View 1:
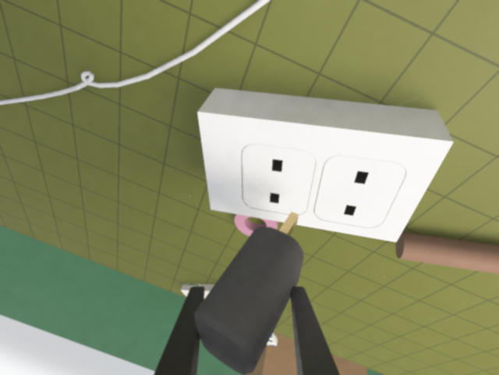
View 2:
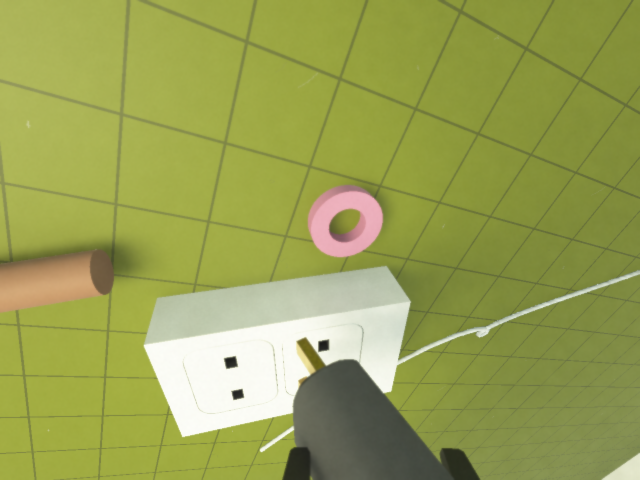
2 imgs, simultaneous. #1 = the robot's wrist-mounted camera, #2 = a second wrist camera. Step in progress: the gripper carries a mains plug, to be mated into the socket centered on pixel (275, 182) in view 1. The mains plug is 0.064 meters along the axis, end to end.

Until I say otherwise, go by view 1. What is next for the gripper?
Swing the mains plug's rear end 17 degrees to the right, pivoting on its leading end. Shift the mains plug 13.0 mm to the left and 18.5 mm nearer to the camera. Then guide it straight in.

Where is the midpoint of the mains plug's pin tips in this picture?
[292, 230]

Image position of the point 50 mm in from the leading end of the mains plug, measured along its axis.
[241, 316]

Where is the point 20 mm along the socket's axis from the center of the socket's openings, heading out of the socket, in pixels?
[268, 211]

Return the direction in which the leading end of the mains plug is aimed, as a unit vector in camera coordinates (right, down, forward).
[0.51, -0.60, 0.62]

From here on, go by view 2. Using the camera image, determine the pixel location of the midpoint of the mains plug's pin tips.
[301, 363]

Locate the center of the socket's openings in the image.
[323, 362]

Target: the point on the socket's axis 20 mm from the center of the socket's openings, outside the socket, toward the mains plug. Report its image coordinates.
[335, 404]

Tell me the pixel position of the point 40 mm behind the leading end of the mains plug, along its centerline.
[367, 469]

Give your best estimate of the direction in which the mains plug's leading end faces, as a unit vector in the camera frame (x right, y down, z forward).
[-0.50, -0.45, 0.74]

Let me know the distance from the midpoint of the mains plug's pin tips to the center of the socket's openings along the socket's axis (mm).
12.8 mm

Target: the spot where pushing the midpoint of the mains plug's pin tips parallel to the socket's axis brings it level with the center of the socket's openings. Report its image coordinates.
[295, 337]

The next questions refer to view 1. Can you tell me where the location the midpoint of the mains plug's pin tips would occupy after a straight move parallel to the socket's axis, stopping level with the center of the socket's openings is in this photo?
[295, 212]

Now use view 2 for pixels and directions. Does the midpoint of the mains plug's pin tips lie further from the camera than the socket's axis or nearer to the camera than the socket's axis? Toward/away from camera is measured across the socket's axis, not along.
nearer

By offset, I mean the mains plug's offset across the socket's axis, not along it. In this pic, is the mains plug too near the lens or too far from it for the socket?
Too near

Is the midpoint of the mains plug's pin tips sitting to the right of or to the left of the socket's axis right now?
left

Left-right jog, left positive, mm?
-8.8 mm
